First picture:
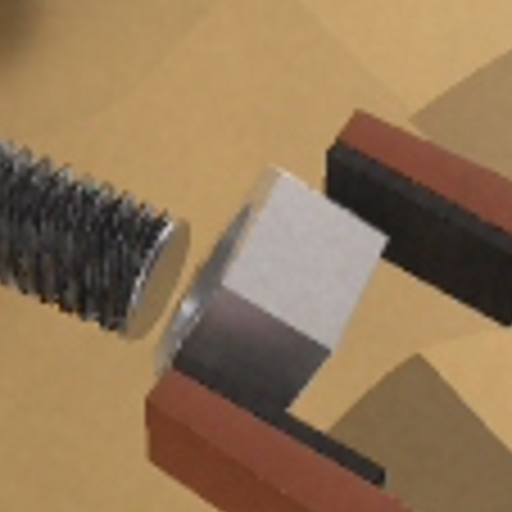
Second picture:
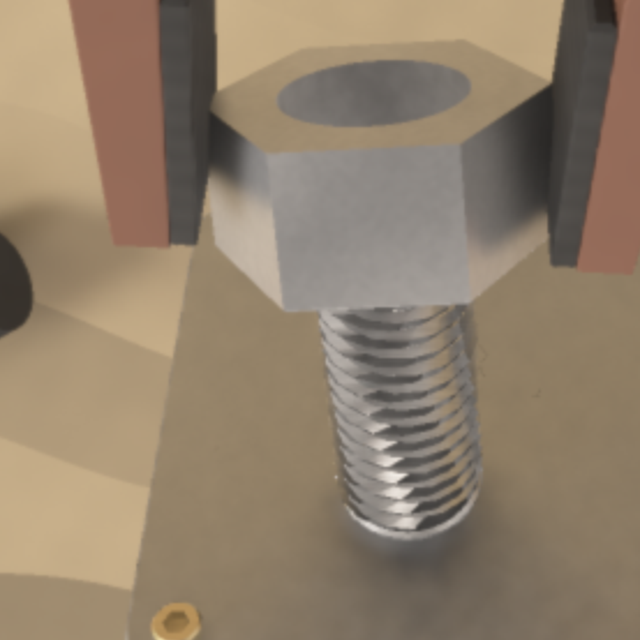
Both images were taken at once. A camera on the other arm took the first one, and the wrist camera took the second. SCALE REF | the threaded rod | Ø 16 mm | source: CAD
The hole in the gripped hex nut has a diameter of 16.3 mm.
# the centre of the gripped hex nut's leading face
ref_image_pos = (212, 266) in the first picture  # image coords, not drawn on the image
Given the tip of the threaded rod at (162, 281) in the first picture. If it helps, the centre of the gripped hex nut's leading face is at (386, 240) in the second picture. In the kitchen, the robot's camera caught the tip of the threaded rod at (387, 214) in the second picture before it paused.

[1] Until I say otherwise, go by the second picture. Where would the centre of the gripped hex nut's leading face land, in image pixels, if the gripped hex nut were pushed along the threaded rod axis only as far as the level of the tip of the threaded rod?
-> (390, 293)

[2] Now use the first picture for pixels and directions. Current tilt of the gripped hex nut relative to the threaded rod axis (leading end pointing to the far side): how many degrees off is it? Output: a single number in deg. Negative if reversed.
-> -19

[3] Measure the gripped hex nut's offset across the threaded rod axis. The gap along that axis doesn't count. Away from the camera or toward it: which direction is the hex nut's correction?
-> Away from the camera.

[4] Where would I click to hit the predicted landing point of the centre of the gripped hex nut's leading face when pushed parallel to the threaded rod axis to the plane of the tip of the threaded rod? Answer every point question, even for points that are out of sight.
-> (158, 242)

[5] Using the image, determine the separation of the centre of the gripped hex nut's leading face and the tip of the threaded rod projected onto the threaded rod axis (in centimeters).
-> 0.7 cm

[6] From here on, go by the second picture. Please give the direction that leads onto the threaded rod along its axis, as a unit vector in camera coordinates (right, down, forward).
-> [0.05, 0.77, 0.63]

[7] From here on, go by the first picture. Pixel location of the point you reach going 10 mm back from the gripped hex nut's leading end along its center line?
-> (290, 313)

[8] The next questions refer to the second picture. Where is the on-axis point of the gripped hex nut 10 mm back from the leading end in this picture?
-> (377, 132)

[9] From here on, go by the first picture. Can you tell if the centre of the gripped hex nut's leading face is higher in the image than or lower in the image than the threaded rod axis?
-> Higher

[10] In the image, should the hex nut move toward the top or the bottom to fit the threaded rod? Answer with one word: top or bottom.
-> bottom

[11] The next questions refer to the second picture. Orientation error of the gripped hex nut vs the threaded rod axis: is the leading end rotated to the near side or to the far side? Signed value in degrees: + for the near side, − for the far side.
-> +20
